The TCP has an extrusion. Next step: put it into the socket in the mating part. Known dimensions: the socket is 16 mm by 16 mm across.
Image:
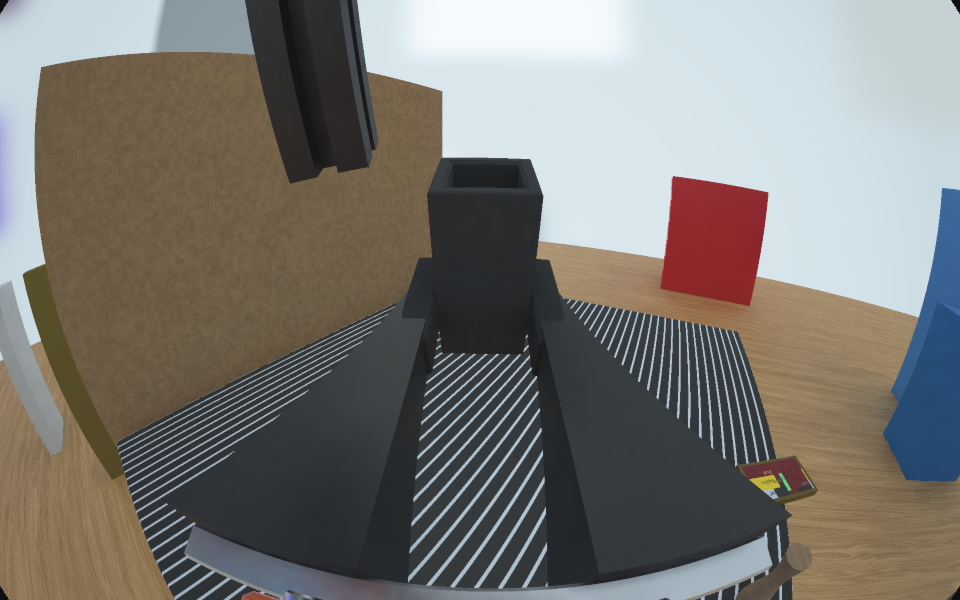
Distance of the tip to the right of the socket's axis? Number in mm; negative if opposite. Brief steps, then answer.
Tip at (336, 160), socket at (485, 172)
Gap along the axis ≈ 8.0 mm
Pushed straight in, it lands at (343, 197)
Its miss has a component of 145.5 px to the left
Scale that way ≈ 4.81 px/mm
Offset = 145.5 / 4.81 = 30.2 mm
So: -30.2

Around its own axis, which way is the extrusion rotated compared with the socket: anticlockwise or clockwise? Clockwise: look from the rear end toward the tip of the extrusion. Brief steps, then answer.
Across its tip, its midline runs from (301, 168) to (374, 153)
Matched to the socket, that would run from (303, 165) to (372, 155)
So it's rolled about 9° anticlockwise
So: anticlockwise

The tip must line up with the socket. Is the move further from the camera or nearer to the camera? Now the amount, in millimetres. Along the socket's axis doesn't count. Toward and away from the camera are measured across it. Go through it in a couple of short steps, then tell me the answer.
Tip at (336, 160), socket at (485, 172)
Gap along the axis ≈ 8.0 mm
Pushed straight in, it lands at (343, 197)
Its miss has a component of 9.9 px nearer to the camera
Scale that way ≈ 1.71 px/mm
Offset = 9.9 / 1.71 = 5.8 mm
So: 5.8 mm further

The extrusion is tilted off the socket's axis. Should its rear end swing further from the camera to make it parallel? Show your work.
Tip at (336, 160)
30 mm back along its center line: (306, 8)
If it were straight, that would be at (318, 6)
The difference has a component of 1.8 px nearer to the camera
At about 1.55 px/mm, that's 1.8 / 1.55 = 1.2 mm
Its rear end leans asin(1.2 / 30) = 2° that way, so its tip points further from the camera
So: yes

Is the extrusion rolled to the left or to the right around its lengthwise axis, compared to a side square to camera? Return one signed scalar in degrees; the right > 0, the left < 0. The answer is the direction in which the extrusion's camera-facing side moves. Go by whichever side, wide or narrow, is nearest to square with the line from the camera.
-17
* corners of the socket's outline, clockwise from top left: (452, 161), (519, 162), (525, 187), (445, 185)
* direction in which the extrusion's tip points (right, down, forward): [0.05, 0.72, 0.69]
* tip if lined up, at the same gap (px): (486, 137)
